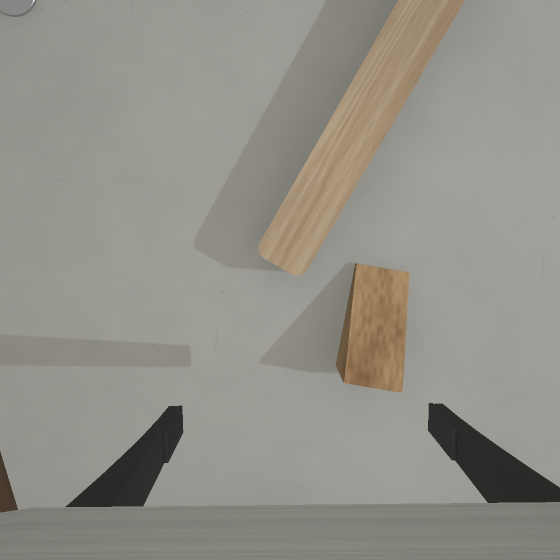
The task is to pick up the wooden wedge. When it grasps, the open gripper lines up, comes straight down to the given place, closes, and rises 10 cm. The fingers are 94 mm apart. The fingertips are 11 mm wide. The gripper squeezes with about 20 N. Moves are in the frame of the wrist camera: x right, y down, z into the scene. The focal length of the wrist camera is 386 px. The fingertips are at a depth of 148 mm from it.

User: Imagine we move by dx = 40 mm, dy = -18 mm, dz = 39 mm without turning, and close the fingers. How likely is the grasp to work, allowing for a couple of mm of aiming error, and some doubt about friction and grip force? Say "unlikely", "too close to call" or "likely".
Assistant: unlikely

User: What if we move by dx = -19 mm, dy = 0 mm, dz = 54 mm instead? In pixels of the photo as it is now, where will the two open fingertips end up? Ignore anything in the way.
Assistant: (172, 381) and (351, 380)

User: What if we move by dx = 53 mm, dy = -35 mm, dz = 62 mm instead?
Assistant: (308, 313) and (480, 311)

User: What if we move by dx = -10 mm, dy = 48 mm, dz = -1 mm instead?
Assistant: (155, 545) and (402, 543)

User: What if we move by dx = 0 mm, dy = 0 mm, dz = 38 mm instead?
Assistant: (203, 390) and (397, 388)

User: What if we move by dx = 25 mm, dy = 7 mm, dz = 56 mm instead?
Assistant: (256, 394) and (434, 392)

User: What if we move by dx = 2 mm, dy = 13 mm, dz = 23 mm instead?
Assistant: (200, 429) and (412, 427)

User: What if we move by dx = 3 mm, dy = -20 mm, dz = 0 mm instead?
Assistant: (191, 366) and (436, 363)

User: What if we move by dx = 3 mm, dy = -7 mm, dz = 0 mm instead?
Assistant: (191, 401) and (436, 399)
